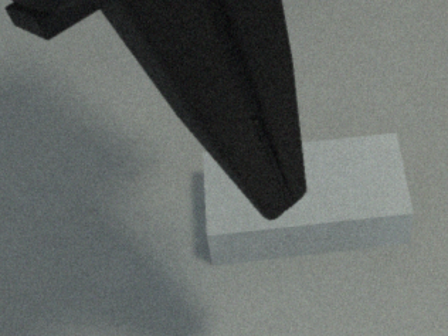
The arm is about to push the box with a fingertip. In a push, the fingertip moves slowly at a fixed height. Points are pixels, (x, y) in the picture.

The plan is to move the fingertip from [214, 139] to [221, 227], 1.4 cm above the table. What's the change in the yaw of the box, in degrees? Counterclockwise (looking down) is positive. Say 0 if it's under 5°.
32
